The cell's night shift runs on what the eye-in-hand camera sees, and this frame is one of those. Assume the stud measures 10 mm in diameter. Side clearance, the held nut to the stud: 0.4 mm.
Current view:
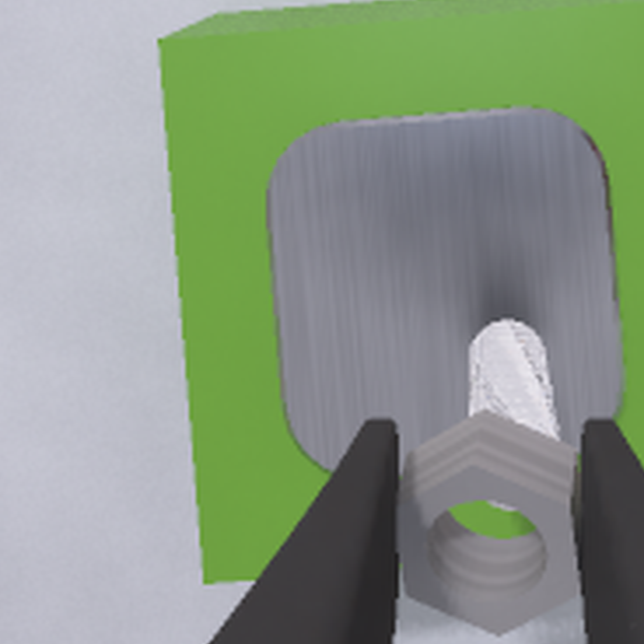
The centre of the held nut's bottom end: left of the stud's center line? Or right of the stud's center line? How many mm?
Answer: left, 1.9 mm

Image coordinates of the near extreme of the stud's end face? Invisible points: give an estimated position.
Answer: (512, 420)

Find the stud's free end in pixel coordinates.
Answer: (515, 466)

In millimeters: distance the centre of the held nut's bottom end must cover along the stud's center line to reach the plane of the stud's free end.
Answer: 15.0 mm

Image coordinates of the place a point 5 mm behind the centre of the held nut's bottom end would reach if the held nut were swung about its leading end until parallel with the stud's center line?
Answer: (498, 511)

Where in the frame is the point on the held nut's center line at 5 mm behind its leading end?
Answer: (491, 526)

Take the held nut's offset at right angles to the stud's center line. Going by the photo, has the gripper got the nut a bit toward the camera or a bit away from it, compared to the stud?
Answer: A bit toward the camera, 3.3 mm.

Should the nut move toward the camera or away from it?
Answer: away

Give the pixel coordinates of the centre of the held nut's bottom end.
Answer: (498, 490)

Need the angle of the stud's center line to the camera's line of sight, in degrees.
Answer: 20 degrees

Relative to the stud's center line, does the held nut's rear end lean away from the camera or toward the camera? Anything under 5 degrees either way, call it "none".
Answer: away

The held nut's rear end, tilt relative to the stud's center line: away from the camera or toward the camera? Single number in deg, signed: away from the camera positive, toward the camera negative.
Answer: +17

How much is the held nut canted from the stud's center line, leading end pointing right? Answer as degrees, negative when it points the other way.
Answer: +9

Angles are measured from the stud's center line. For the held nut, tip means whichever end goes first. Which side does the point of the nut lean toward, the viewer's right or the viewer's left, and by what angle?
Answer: The viewer's right, 9°

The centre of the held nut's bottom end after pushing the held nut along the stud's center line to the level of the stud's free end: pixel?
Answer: (495, 435)
